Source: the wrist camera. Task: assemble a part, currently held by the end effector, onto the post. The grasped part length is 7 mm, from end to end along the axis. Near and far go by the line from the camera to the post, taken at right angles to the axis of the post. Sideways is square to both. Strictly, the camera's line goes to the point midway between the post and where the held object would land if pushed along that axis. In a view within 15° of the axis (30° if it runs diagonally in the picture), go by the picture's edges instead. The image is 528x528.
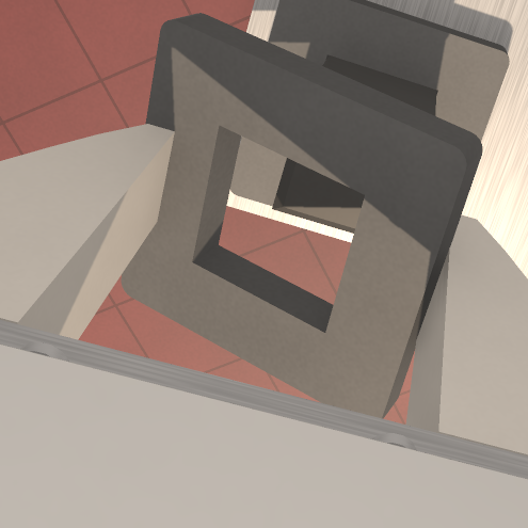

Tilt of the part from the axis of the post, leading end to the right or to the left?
right
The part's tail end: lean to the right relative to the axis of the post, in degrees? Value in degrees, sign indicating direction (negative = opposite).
-20.2
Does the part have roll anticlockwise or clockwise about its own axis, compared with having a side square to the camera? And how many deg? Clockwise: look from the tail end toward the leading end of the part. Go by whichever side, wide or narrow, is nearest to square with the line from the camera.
anticlockwise, 34.1 degrees
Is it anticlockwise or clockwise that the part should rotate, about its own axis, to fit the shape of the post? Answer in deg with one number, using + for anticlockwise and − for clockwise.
-0.9
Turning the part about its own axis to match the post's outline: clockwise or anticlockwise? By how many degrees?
clockwise, 0.9 degrees
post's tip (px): (350, 174)
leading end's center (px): (297, 213)
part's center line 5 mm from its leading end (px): (279, 226)
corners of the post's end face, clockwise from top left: (312, 107), (420, 141), (387, 238), (282, 207)
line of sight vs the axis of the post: 21.8 degrees
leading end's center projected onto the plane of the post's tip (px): (318, 165)
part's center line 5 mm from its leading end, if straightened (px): (291, 227)
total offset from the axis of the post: 6 mm
